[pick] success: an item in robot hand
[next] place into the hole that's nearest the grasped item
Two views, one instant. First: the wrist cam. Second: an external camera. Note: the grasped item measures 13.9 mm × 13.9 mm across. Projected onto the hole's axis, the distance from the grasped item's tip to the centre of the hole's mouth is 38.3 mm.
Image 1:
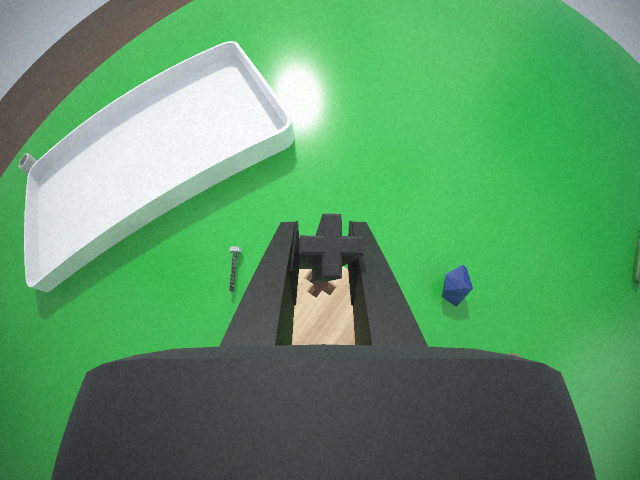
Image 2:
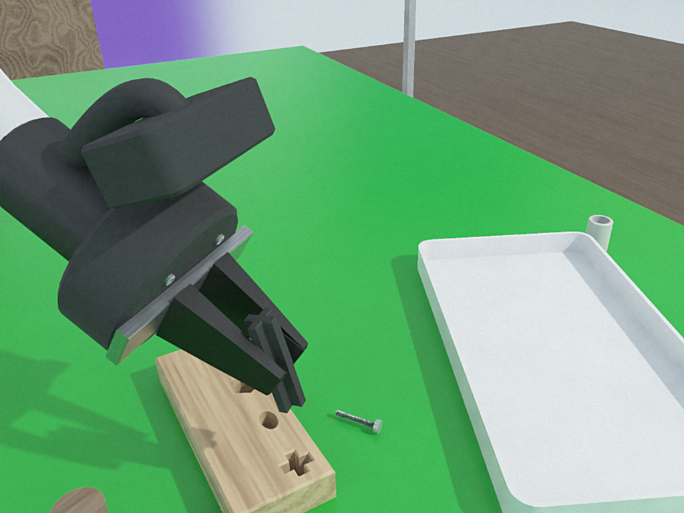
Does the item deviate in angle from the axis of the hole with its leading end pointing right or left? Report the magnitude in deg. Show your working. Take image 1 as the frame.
Leading end at (317, 263)
30 mm back along its center line: (324, 254)
If it were straight, that would be at (313, 236)
The difference has a component of 11.4 px right
At about 3.67 px/mm, that's 11.4 / 3.67 = 3.1 mm
Its back end leans asin(3.1 / 30) = 6° that way, so its leading end points left
Answer: 6 deg left

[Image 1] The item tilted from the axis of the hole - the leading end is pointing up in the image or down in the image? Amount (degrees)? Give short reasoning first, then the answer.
Leading end at (317, 263)
30 mm back along its center line: (324, 254)
If it were straight, that would be at (313, 236)
The difference has a component of 17.8 px down in the image
At about 3.49 px/mm, that's 17.8 / 3.49 = 5.1 mm
Its back end leans asin(5.1 / 30) = 10° that way, so its leading end points up in the image
Answer: 10 deg up

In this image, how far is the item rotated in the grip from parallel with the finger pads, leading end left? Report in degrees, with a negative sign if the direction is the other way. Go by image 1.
5

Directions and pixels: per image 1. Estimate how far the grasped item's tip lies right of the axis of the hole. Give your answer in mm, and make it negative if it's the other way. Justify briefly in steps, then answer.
Leading end at (317, 263), hole at (320, 282)
Gap along the axis ≈ 38.3 mm
Pushed straight in, it lands at (320, 282)
Its miss has a component of 0.1 px left
Scale that way ≈ 2.01 px/mm
Offset = 0.1 / 2.01 = 0.0 mm
Answer: 0.0

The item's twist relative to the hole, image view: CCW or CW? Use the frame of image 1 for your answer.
CCW

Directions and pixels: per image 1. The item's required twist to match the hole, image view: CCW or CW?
CW
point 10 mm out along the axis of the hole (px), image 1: (320, 278)
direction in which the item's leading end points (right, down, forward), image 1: [-0.08, 0.16, 0.98]
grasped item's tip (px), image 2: (291, 402)
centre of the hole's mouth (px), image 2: (296, 462)
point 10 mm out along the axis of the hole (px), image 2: (295, 447)
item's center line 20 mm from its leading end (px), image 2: (278, 369)
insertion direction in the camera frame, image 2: [0.02, 0.87, 0.50]
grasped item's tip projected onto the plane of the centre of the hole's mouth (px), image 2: (296, 462)
